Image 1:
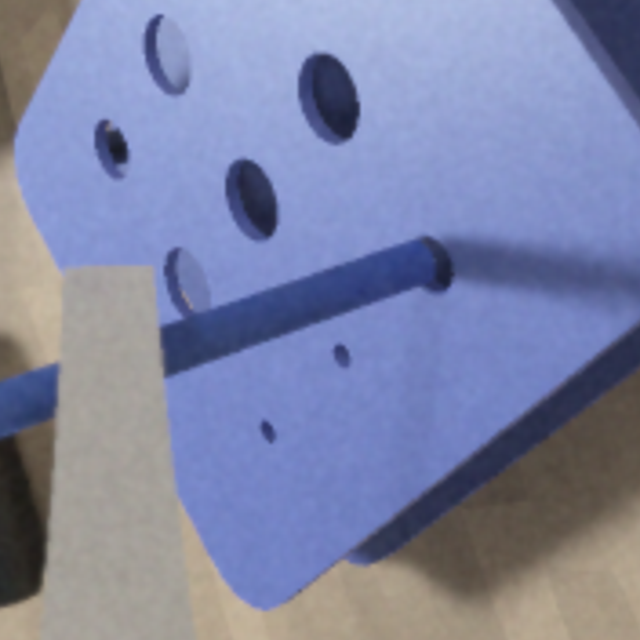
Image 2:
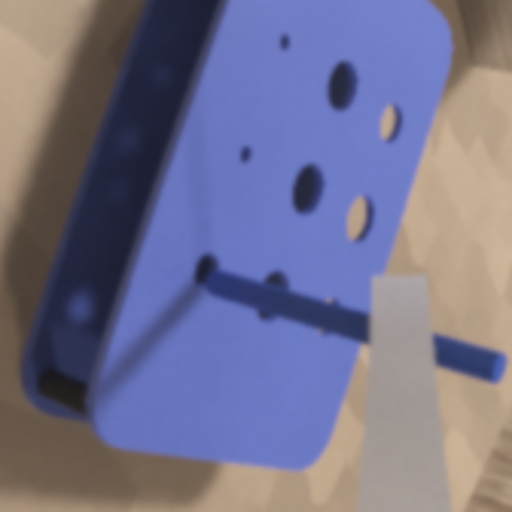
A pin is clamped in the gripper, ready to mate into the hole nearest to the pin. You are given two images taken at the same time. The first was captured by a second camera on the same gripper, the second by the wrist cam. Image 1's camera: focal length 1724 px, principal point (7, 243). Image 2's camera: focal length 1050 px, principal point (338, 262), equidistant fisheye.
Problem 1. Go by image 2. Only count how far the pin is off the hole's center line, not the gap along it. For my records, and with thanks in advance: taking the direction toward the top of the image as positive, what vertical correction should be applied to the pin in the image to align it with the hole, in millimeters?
+1.3 mm
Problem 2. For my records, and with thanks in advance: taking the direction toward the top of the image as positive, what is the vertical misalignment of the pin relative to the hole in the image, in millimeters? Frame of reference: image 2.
-1.3 mm
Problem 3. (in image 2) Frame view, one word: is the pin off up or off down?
down
